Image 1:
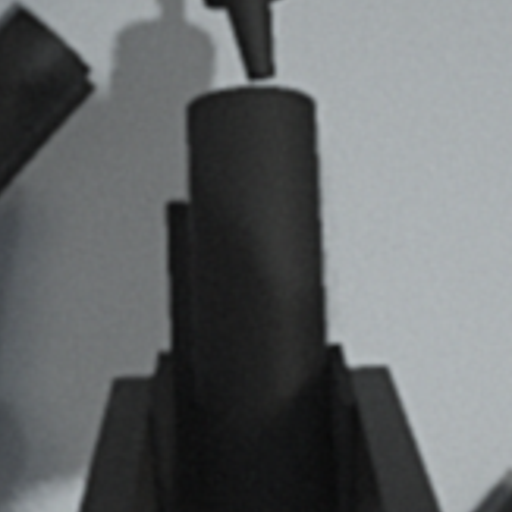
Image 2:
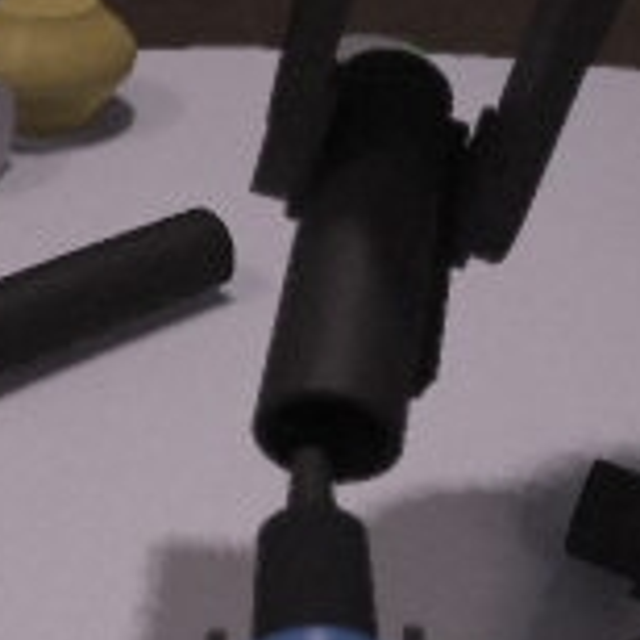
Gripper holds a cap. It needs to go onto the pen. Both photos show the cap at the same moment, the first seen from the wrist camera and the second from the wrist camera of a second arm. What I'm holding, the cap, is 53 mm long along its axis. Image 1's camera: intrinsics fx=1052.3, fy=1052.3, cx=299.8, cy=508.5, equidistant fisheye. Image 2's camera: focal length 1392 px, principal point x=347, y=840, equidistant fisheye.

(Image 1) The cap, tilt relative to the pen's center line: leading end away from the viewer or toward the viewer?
away
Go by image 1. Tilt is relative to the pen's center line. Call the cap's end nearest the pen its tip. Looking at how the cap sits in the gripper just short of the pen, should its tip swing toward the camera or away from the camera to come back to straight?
Its tip should swing 9° toward the camera.
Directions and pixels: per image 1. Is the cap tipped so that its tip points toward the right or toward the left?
Its tip points toward the right.
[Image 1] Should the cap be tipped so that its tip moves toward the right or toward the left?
Its tip should move toward the left.
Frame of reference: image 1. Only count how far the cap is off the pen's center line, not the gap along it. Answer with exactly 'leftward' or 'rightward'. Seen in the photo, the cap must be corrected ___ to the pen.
rightward
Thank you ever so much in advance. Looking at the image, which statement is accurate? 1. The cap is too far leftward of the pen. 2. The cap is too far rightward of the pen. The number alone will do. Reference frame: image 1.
1
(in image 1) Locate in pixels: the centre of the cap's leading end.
x=251, y=104
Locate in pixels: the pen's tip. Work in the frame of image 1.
x=261, y=78
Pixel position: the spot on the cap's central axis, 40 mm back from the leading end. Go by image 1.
x=265, y=461
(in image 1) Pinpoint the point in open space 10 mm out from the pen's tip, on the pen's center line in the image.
x=276, y=164
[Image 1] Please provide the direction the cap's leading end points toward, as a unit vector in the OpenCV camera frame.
[-0.04, -1.00, -0.07]
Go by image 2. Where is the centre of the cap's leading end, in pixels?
x=326, y=440
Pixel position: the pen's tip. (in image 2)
x=310, y=459
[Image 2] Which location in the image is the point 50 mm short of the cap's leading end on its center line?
x=388, y=113
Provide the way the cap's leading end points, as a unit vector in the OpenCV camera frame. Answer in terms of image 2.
[-0.13, 0.92, -0.36]
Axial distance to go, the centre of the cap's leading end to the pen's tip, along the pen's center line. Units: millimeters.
2.8 mm
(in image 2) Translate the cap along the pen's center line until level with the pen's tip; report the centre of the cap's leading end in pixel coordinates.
x=327, y=461
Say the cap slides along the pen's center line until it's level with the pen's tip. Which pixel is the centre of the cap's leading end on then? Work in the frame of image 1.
x=246, y=81
